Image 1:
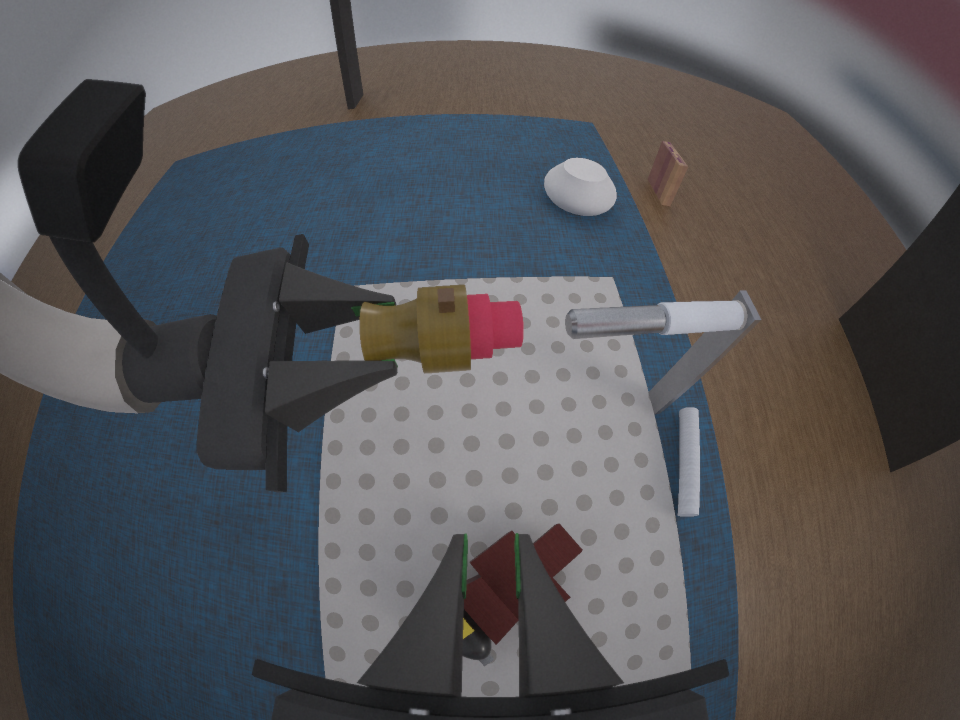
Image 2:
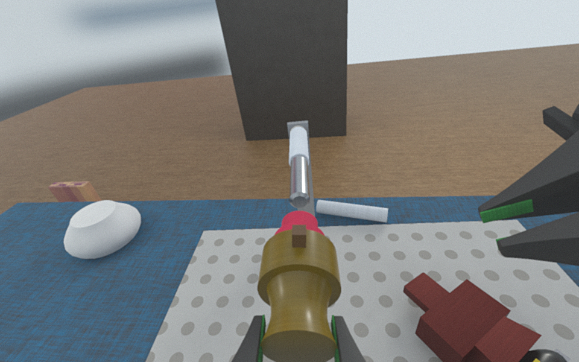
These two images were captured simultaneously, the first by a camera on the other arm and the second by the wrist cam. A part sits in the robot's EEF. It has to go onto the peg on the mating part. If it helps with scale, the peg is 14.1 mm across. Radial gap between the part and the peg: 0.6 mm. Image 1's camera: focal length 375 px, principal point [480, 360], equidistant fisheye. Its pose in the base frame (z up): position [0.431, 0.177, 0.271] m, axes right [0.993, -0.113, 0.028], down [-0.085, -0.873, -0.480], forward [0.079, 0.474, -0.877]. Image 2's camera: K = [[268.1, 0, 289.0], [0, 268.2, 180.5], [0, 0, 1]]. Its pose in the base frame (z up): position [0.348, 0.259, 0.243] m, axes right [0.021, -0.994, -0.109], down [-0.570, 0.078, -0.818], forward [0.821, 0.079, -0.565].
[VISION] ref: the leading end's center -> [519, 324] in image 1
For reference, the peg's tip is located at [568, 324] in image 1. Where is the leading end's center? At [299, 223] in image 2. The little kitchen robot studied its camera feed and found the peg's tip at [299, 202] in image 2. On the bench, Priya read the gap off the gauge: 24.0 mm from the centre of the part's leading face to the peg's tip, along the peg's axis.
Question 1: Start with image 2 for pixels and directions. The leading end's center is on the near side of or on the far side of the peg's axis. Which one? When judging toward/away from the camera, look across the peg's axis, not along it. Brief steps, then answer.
Image 2: leading end at [299, 223], peg at [299, 202]
Image 1: leading end at [519, 324], peg at [568, 324]
Let g be the gap along the axis, d the offset away from image 2's camera, and s the offset to the right in image 2
s ≈ -0.2 mm
In image 2 it looks 12.7 mm out along the axis: 0.63 g + 0.77 d = 12.7
In image 1 it looks 21.9 mm out along the axis: 0.95 g + 0.28 d - 0.15 s = 21.9
Solving: g = 23.9 mm, d = -3.1 mm
So: near side
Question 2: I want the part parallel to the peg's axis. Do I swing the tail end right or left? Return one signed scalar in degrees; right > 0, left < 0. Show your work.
Leading end at [299, 223]
50 mm back along its center line: [298, 305]
If it were straight, that would be at [300, 305]
The difference has a component of 1.8 px left
At about 2.32 px/mm, that's 1.8 / 2.32 = 0.8 mm
Its tail end leans asin(0.8 / 50) = 1° that way, so its leading end points right
So: 1
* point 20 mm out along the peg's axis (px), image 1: [526, 327]
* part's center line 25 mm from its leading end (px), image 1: [463, 327]
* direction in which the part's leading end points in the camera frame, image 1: [0.99, -0.07, 0.07]
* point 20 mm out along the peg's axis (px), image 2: [300, 223]
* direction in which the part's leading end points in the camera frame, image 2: [0.04, -0.57, 0.82]
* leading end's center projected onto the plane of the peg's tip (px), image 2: [299, 198]
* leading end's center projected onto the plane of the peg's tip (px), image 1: [570, 320]
